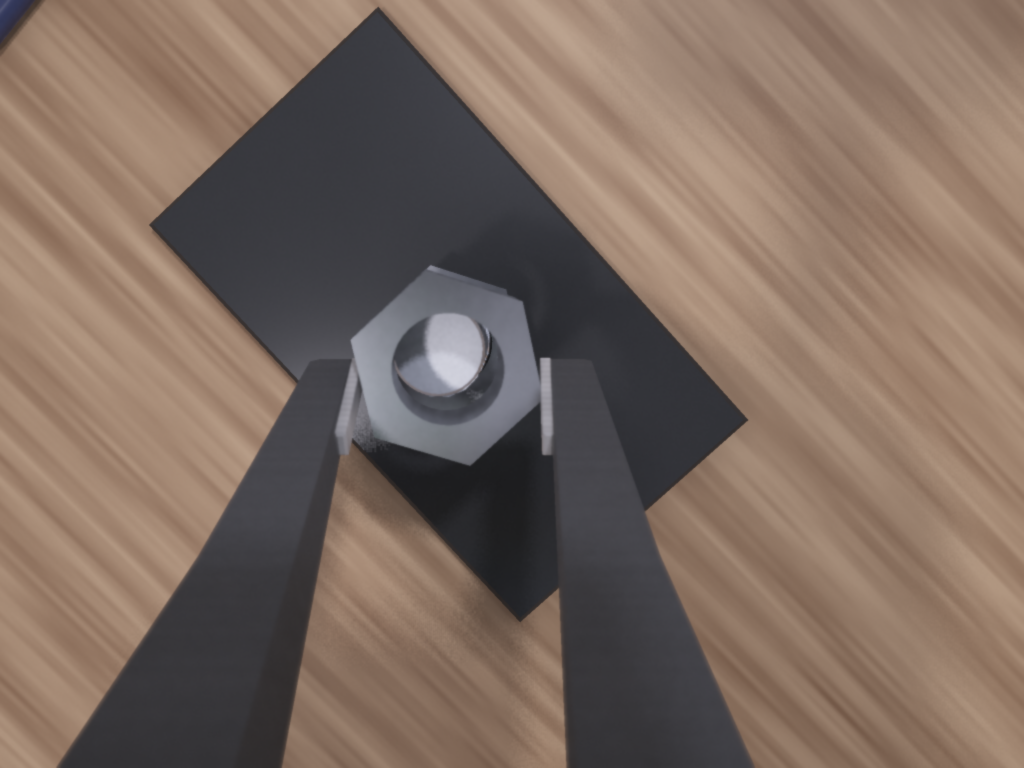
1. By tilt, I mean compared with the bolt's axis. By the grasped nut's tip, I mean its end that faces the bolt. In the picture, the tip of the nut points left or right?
left
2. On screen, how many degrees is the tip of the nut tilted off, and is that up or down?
3°, up
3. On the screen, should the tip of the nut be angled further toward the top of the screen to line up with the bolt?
No
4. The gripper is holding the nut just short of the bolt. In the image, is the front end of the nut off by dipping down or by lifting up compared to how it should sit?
up
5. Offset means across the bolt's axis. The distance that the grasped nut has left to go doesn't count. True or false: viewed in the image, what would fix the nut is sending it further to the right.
False
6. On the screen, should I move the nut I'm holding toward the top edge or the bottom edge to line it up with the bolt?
top
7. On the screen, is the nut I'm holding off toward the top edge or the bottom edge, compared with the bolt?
bottom
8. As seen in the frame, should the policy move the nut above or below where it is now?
Above
